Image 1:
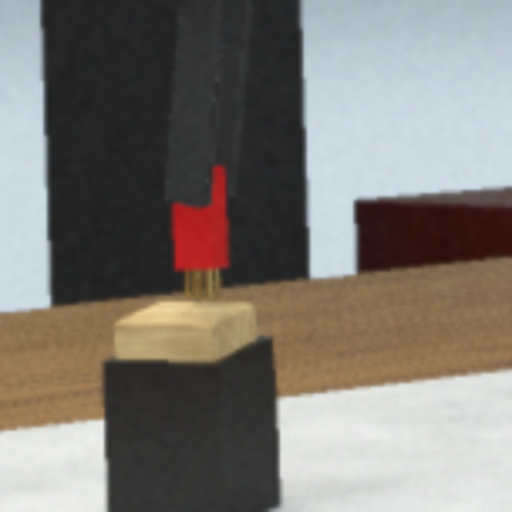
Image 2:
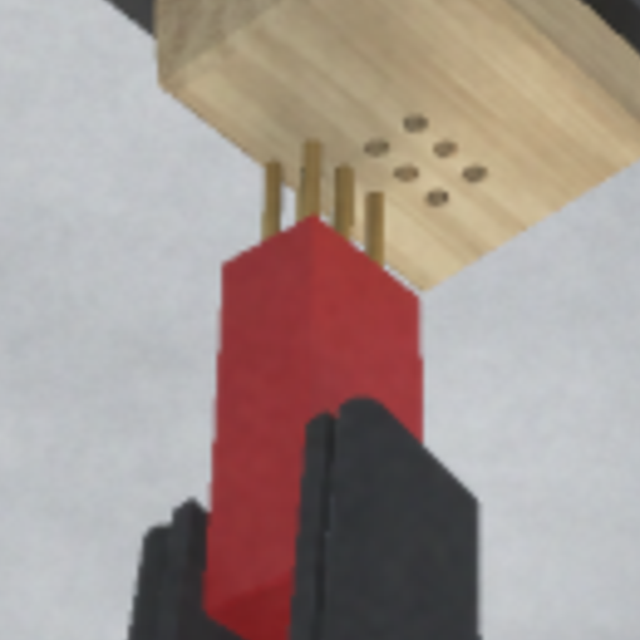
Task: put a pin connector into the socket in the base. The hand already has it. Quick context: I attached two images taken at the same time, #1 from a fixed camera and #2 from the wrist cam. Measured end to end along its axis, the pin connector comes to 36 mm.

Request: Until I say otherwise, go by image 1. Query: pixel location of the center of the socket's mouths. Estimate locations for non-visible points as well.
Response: (177,310)

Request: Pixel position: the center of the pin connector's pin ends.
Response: (203,299)

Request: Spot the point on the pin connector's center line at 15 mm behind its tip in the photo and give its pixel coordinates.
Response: (201,243)

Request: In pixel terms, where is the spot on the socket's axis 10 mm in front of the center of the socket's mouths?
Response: (173,273)

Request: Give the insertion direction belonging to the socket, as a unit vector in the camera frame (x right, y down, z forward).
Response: [0.08, 0.99, 0.09]

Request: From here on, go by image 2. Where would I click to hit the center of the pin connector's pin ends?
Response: (324,182)

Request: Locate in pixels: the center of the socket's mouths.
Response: (425,163)

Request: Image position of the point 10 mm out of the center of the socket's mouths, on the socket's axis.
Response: (439,268)

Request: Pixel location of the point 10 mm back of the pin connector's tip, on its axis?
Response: (322,295)

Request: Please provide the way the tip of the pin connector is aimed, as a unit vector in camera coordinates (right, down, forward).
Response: [-0.02, -0.64, 0.77]

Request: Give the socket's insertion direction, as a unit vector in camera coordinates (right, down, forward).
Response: [-0.11, -0.59, 0.80]

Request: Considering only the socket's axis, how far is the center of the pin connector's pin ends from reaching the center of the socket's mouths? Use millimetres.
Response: 1.5 mm

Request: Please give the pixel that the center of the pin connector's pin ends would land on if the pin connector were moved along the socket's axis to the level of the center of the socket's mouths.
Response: (323,167)

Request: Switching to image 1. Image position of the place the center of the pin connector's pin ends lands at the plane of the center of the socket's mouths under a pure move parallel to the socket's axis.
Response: (203,305)

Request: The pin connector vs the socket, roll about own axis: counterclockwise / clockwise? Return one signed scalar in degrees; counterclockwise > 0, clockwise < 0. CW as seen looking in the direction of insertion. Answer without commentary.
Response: 0

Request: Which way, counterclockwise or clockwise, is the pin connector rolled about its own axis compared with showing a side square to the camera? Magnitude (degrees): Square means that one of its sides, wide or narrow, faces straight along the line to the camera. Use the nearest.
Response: Unclear from this view: probably between 57° clockwise and 7° clockwise. A closer look or another angle would help.

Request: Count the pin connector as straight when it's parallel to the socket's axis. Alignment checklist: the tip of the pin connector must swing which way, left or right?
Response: right

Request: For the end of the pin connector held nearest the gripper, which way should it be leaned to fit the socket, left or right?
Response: left

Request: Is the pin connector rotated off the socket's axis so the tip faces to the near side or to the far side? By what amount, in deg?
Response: 5° to the near side

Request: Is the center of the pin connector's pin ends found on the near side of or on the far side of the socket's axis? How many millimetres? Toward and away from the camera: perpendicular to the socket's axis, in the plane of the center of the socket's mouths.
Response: 2.0 mm to the far side
